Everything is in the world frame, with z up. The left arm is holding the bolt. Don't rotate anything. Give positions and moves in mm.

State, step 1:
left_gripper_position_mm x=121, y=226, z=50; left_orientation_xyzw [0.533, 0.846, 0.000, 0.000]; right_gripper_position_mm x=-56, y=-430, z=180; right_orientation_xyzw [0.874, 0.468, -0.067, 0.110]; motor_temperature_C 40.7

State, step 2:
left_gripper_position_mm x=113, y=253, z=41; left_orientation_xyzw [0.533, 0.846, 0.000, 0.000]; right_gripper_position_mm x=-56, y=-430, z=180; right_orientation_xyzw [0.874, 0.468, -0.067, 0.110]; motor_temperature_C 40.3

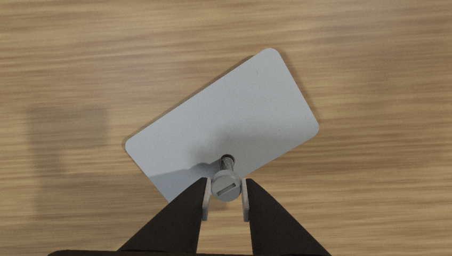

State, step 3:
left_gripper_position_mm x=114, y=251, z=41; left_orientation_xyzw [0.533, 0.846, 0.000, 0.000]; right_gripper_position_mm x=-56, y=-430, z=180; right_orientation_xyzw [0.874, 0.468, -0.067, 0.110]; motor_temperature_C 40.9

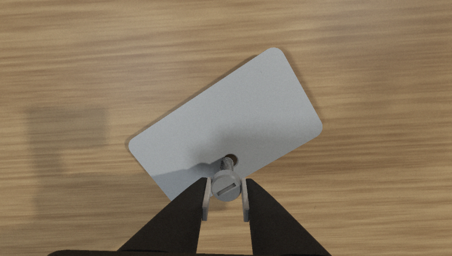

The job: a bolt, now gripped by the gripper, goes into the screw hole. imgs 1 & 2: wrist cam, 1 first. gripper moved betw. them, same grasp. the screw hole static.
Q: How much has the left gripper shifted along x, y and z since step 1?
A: x=-7, y=25, z=-9
